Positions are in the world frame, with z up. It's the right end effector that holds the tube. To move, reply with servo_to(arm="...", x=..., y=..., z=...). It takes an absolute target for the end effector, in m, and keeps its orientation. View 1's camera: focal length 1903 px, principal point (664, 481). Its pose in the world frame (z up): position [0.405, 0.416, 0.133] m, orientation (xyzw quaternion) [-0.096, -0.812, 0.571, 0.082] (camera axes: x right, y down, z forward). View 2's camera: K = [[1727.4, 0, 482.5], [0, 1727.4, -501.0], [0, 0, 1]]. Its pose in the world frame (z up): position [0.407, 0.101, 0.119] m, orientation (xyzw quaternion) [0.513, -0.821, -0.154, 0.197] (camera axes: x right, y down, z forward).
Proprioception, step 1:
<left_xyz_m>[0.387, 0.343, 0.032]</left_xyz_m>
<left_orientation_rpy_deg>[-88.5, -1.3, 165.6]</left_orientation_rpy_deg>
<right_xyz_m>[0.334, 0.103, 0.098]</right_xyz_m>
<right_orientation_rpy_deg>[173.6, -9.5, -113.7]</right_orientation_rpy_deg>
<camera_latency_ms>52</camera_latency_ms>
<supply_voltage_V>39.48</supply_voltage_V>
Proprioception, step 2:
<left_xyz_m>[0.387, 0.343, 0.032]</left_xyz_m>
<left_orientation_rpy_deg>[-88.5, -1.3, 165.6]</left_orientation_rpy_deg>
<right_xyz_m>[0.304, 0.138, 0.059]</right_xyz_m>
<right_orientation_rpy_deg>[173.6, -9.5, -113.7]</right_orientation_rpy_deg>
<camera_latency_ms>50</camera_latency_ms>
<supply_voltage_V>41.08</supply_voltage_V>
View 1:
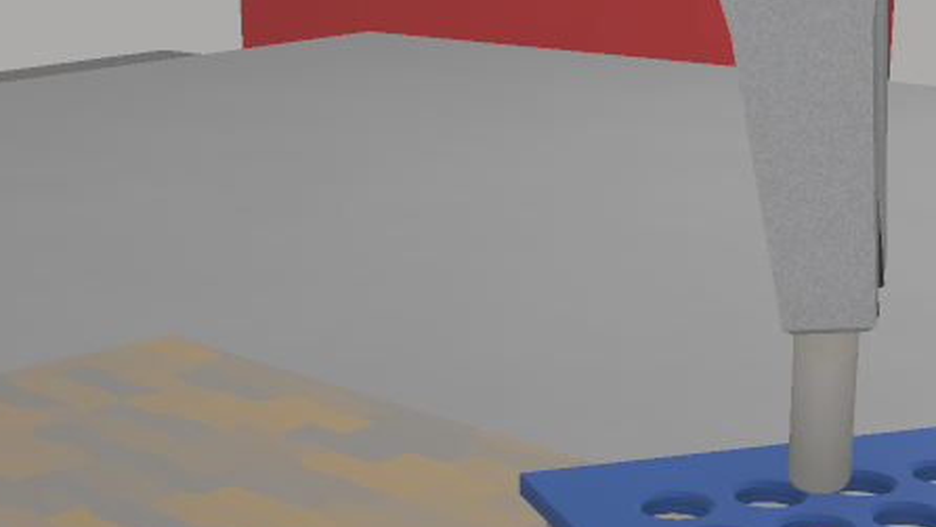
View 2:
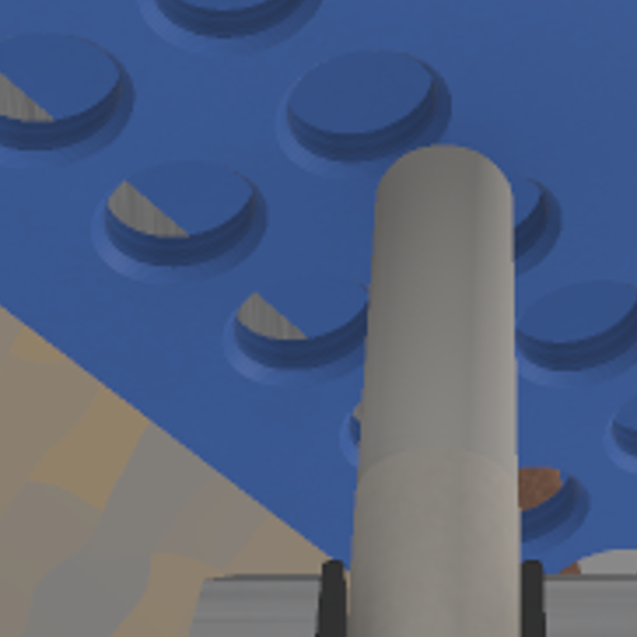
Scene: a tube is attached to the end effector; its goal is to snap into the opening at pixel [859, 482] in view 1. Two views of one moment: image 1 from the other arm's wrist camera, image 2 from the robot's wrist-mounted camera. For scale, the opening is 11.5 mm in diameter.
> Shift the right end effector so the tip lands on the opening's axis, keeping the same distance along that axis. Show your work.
Now at [0.304, 0.138, 0.059]
Move by [-0.007, 0.000, 0.000]
x: 0.304 - 0.007 = 0.297
y: 0.138 + 0.000 = 0.138
z: 0.059 + 0.000 = 0.059
Answer: servo_to(arm="right", x=0.297, y=0.138, z=0.059)
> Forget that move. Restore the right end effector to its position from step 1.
servo_to(arm="right", x=0.334, y=0.103, z=0.098)
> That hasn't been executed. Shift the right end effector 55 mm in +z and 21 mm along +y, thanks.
servo_to(arm="right", x=0.304, y=0.159, z=0.114)
